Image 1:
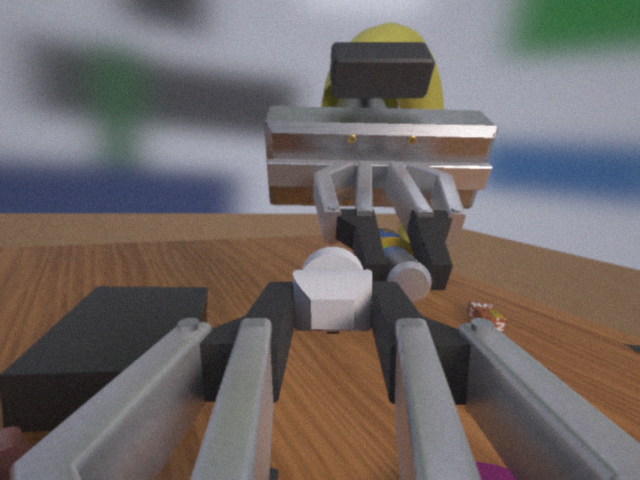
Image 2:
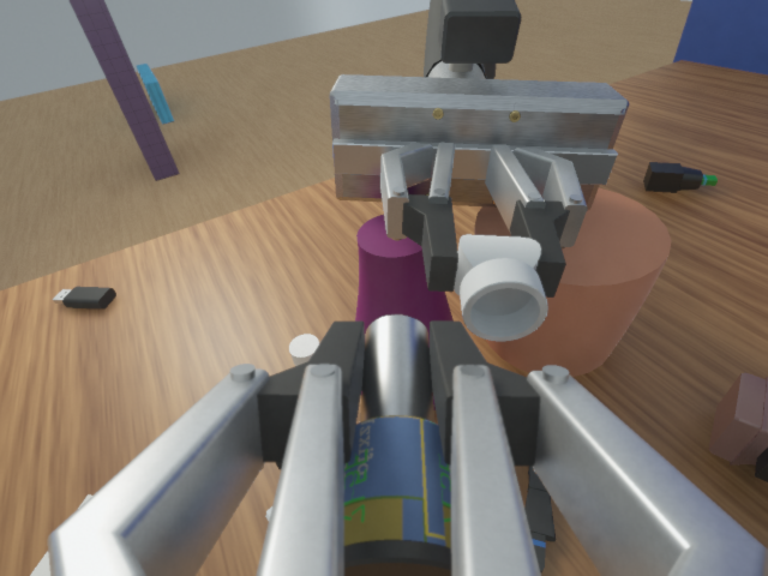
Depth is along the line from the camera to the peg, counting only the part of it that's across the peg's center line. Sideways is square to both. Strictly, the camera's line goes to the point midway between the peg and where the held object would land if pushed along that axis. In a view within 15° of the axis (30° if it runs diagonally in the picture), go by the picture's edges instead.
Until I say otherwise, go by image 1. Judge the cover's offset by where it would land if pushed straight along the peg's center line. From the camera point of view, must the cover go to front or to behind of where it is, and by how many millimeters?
To behind, 18.0 mm
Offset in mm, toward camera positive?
18.0 mm
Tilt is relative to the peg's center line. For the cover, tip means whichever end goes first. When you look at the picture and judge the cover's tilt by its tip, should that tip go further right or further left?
The tip should go further left.
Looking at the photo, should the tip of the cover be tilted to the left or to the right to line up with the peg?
To the left.
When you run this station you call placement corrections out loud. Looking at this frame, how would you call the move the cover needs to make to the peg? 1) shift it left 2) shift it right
2
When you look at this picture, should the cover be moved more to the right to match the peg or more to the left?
right
